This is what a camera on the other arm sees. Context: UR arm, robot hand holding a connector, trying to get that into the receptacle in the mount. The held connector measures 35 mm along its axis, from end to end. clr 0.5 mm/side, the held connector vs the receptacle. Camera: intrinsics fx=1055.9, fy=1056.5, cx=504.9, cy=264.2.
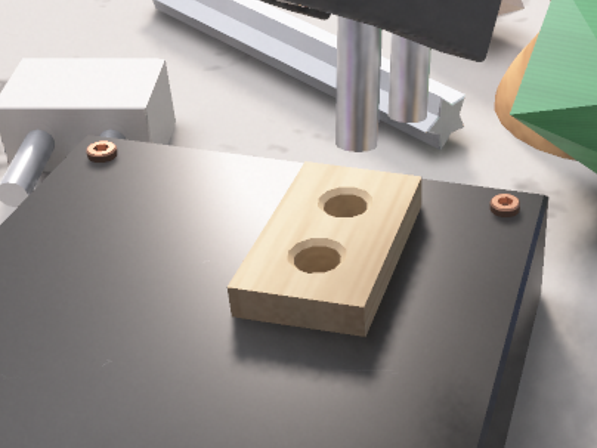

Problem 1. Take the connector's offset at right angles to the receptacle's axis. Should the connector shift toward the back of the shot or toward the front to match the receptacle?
Toward the back

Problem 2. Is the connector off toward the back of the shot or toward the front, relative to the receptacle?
Toward the front

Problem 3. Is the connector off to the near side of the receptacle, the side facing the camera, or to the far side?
near

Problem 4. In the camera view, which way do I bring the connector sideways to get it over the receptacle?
To the left

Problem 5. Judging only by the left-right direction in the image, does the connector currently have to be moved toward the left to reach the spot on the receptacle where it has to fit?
Yes

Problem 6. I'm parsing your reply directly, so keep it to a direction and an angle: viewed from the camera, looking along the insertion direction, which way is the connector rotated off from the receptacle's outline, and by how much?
clockwise 15°

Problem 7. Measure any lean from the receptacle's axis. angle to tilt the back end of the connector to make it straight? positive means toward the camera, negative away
+10°

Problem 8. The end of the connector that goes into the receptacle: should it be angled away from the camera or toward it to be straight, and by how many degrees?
Away from the camera, 10°

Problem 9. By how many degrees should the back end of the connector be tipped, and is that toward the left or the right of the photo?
4°, toward the left.

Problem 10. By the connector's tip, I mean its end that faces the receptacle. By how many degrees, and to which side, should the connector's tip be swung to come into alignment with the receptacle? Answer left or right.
4 degrees, right
